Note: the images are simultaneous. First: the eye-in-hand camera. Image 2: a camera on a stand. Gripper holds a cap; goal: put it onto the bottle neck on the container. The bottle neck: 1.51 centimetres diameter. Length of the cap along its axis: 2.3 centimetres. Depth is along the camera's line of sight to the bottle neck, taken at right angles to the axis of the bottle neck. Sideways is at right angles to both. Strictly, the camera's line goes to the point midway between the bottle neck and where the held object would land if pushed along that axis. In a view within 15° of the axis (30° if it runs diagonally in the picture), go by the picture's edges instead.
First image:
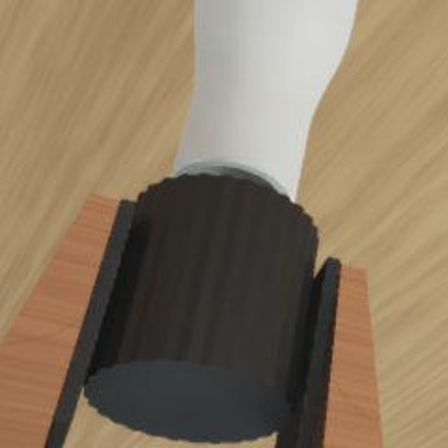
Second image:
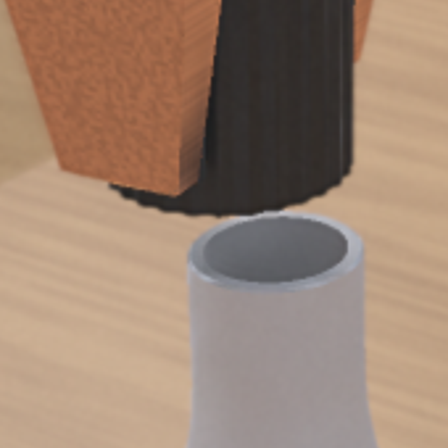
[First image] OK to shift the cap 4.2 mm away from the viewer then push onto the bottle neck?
Yes. It's already straight, so go ahead.
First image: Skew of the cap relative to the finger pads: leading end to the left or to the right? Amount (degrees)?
1.1° left
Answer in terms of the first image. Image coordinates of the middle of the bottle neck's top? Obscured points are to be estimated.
(232, 196)
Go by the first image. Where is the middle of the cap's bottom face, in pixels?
(227, 227)
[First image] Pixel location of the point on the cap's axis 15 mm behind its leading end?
(204, 339)
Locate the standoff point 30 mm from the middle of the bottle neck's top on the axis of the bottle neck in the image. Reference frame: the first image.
(180, 415)
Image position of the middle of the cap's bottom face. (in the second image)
(229, 164)
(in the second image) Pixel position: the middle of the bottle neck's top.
(276, 248)
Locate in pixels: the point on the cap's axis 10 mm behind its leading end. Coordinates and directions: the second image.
(227, 57)
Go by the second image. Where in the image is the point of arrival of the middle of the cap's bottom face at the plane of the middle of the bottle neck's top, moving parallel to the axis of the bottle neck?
(232, 240)
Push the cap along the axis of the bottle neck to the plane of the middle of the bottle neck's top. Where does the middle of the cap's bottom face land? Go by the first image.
(239, 178)
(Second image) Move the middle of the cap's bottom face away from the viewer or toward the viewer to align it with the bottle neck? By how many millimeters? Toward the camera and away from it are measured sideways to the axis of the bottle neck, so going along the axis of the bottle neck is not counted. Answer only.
2.1 mm toward
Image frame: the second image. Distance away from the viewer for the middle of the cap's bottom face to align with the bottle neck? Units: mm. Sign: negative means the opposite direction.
-2.1
